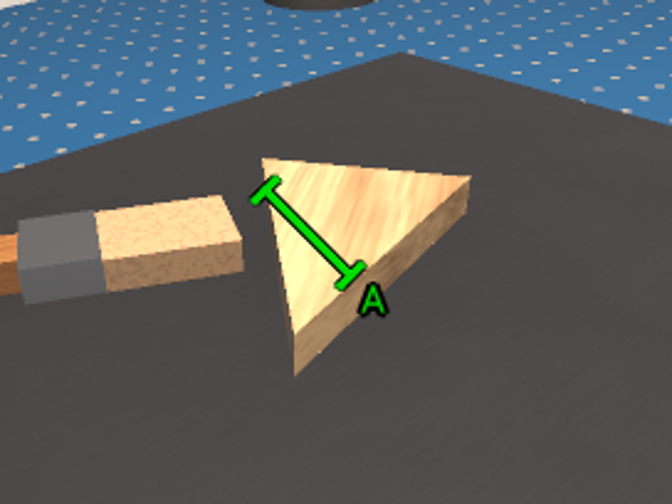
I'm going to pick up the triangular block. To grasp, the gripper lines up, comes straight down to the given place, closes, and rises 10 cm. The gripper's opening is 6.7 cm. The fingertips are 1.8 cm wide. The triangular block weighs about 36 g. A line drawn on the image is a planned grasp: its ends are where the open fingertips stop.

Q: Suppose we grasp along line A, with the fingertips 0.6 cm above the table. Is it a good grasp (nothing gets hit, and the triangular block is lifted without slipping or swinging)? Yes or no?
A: No
